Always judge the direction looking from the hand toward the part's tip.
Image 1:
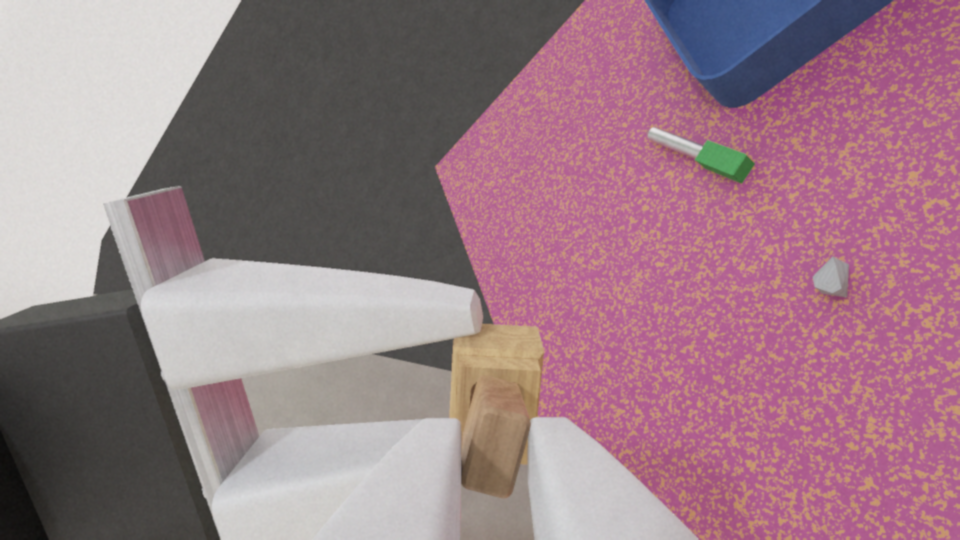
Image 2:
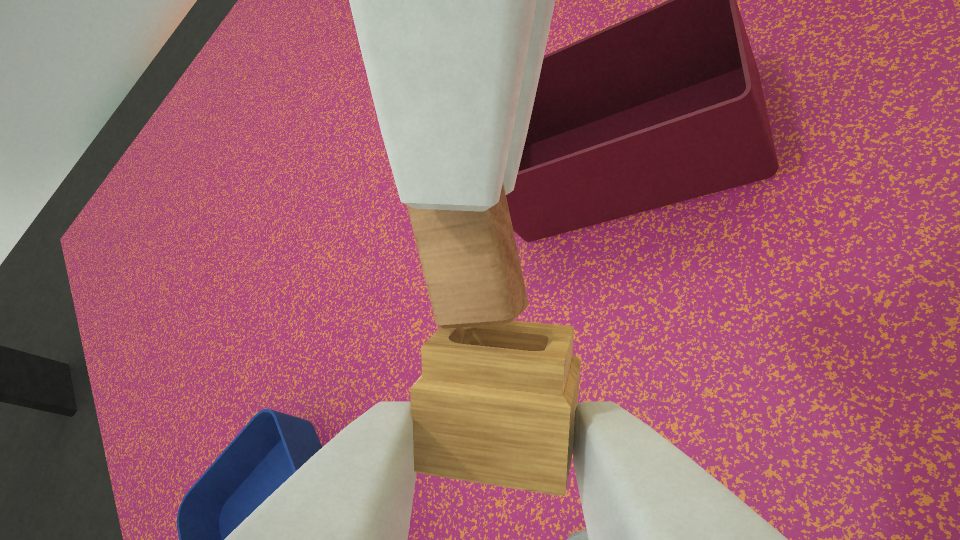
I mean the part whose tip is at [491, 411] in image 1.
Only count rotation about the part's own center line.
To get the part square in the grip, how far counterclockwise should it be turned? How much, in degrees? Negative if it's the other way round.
15.6
